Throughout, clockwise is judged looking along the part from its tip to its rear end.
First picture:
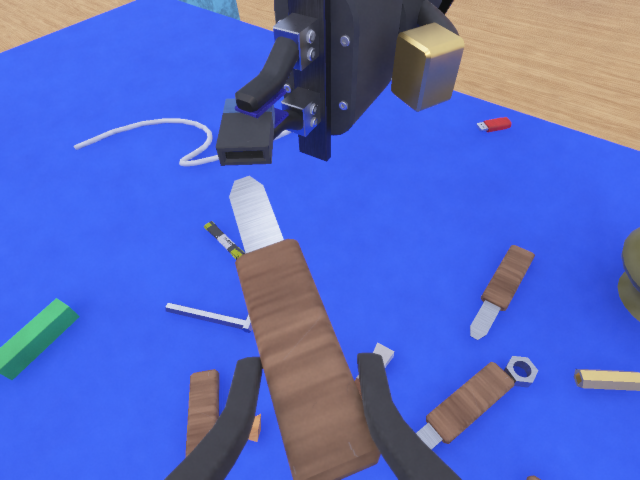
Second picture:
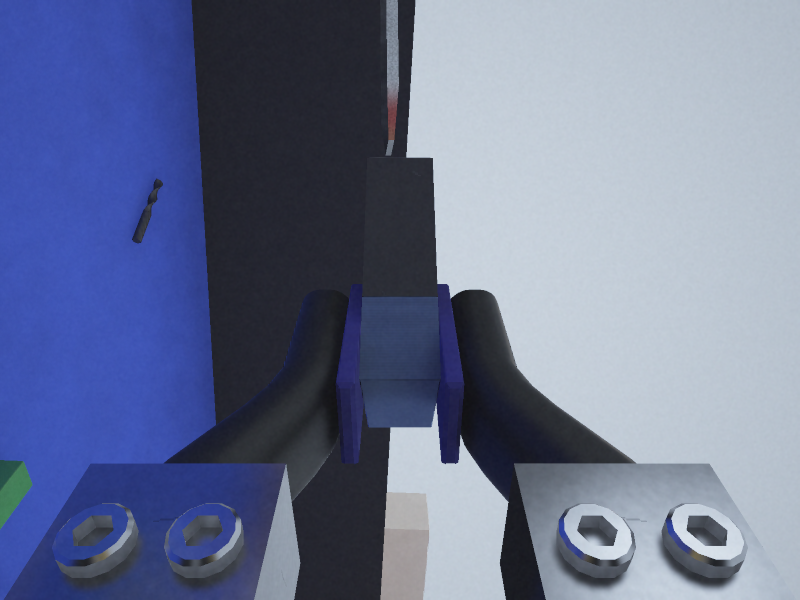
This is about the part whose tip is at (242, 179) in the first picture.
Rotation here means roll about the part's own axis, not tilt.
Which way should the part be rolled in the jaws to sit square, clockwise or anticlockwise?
Anticlockwise

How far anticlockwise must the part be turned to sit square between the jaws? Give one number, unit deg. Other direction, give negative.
6.0

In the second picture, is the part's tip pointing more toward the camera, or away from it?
Toward
